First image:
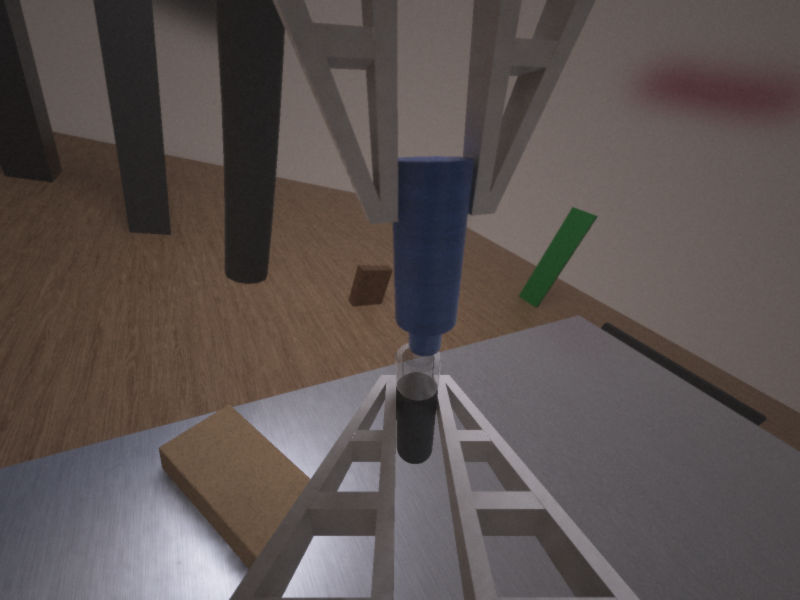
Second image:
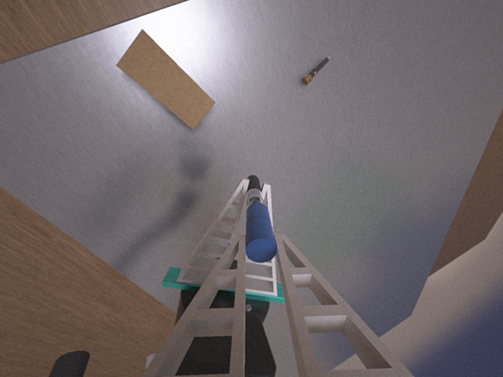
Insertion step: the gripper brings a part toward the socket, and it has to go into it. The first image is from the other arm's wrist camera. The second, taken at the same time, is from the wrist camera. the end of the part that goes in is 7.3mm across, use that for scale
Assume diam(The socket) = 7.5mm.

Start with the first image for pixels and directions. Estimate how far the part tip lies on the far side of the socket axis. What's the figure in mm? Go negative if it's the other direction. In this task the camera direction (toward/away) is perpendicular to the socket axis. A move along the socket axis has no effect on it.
-0.5
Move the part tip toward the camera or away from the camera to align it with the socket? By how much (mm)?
Away, 0.5 mm
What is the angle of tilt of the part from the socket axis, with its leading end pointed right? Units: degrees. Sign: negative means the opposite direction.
0.8
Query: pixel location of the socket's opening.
[418, 356]
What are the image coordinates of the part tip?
[424, 346]
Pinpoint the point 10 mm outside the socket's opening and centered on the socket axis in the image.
[419, 321]
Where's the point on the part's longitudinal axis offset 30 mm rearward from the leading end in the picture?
[429, 209]
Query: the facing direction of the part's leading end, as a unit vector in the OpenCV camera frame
[0.01, 0.86, 0.50]
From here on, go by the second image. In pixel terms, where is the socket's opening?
[254, 201]
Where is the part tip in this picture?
[256, 205]
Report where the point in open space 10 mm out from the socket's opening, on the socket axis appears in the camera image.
[255, 210]
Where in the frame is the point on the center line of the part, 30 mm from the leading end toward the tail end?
[260, 238]
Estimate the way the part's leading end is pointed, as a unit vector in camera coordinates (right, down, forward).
[-0.02, -0.40, 0.92]
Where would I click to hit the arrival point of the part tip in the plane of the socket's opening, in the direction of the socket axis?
[256, 203]
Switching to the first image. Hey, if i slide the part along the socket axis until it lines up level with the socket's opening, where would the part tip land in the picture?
[423, 358]
